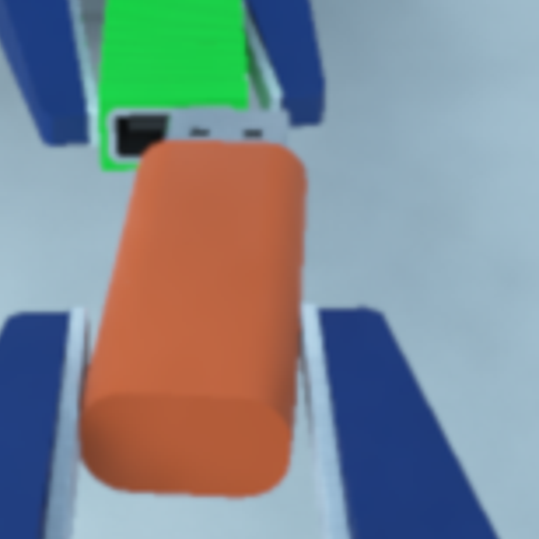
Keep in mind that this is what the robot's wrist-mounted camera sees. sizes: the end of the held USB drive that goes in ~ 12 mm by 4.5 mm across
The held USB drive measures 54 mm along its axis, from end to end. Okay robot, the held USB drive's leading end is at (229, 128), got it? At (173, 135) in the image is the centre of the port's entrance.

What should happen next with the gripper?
Tilt the held USB drive's rear end 5° right and 2° farther from the camera, pivoting on its tip. Move the held USB drive 5.9 mm left and 3.5 mm farther from the camera. Then guide it straight in.
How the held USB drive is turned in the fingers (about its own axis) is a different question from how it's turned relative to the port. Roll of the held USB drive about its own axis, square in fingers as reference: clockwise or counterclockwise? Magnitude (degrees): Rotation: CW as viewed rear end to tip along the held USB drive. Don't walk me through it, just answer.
0°
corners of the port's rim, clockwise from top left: (113, 114), (232, 112), (232, 155), (115, 157)
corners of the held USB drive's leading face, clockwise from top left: (171, 107), (289, 110), (287, 150), (172, 146)
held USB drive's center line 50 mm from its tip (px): (188, 418)
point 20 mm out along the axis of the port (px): (172, 235)
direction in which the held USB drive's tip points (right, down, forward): [0.10, -0.58, 0.81]
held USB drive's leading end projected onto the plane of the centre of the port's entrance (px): (228, 104)
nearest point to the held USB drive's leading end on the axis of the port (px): (173, 160)
